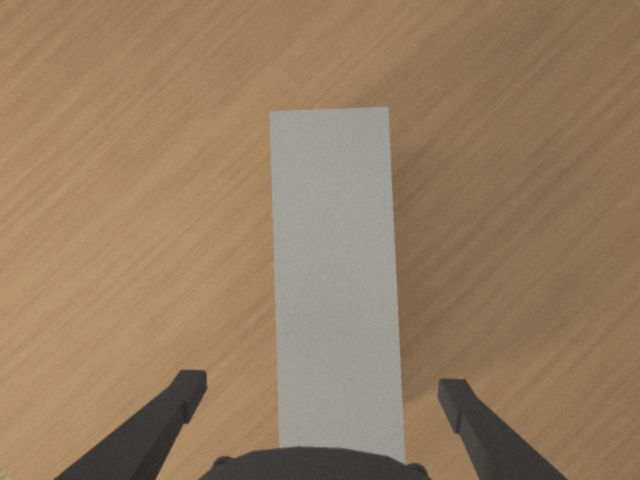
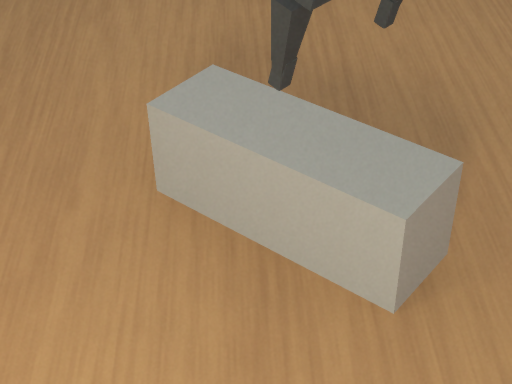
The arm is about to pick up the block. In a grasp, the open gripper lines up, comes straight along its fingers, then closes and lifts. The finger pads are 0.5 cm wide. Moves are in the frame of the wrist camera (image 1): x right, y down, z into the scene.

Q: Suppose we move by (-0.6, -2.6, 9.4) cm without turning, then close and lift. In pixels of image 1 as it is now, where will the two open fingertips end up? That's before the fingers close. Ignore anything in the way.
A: (245, 277) and (378, 281)

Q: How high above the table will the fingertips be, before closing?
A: 4.6 cm

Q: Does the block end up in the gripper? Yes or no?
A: No
